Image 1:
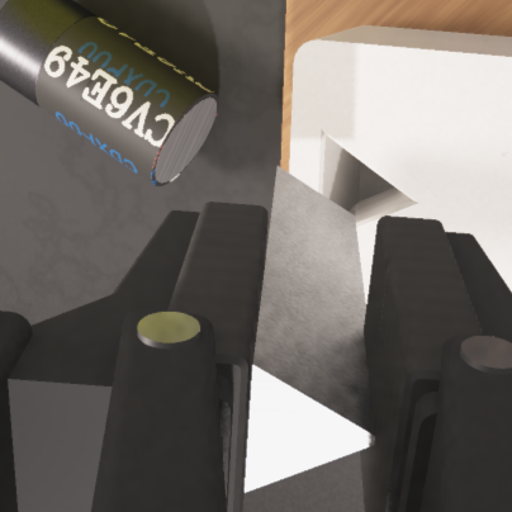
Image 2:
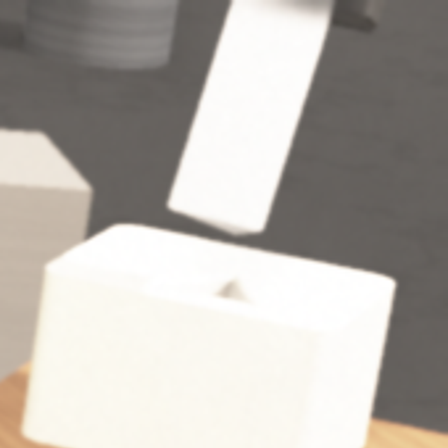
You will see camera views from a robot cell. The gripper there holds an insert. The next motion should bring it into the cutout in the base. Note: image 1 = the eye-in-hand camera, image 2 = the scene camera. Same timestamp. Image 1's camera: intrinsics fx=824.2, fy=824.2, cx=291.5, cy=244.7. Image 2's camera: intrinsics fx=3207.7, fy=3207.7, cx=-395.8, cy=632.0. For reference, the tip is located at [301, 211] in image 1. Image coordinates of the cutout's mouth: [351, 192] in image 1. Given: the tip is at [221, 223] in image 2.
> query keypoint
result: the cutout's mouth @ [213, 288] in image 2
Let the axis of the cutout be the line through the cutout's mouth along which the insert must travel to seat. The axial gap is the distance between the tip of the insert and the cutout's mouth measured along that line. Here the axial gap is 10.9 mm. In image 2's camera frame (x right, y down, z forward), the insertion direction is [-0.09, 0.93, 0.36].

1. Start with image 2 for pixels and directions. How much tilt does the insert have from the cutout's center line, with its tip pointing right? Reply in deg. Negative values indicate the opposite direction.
-8
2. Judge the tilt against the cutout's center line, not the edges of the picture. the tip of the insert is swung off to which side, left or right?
left
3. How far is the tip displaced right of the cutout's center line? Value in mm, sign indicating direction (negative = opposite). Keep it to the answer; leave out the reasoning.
0
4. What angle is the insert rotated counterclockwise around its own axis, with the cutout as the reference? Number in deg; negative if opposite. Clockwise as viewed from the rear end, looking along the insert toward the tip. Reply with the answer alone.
-3
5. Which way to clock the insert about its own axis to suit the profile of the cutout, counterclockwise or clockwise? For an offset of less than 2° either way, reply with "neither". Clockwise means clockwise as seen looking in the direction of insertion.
counterclockwise
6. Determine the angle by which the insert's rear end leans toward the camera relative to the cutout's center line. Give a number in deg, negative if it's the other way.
-19
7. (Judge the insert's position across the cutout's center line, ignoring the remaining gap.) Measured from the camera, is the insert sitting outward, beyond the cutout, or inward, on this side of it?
Inward
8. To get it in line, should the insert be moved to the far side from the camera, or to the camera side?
To the far side from the camera, 5 mm.
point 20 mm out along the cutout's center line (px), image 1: [307, 229]
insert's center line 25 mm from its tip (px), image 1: [298, 285]
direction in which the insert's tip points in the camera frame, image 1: [0.02, -0.41, 0.91]
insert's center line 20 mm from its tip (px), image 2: [263, 92]
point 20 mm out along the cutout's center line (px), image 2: [235, 156]
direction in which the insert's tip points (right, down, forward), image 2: [-0.29, 0.95, 0.06]
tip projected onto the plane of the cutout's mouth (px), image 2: [209, 295]
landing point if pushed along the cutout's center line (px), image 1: [324, 193]
